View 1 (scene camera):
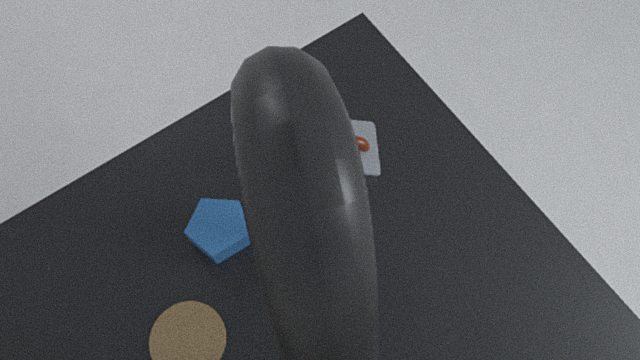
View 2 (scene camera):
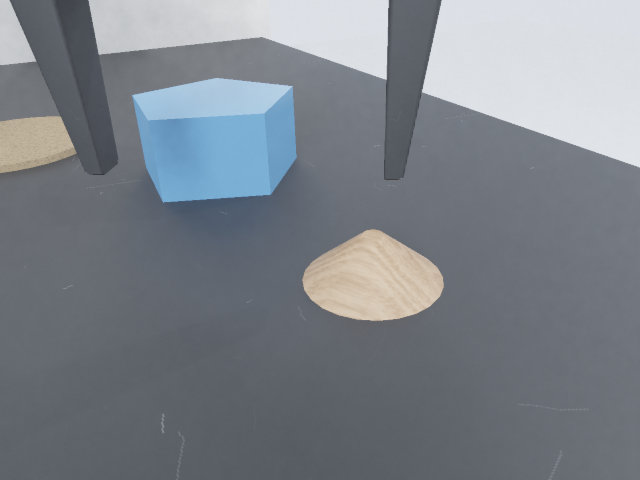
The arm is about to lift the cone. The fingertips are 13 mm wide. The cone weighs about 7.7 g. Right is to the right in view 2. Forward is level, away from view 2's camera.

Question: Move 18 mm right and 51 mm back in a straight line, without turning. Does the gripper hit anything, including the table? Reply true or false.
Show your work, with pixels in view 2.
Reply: Path of the gripper's tip: (243, 171) to (289, 244)
Height above the table: 38 mm to 38 mm
Nothing is in the way.
Answer: false
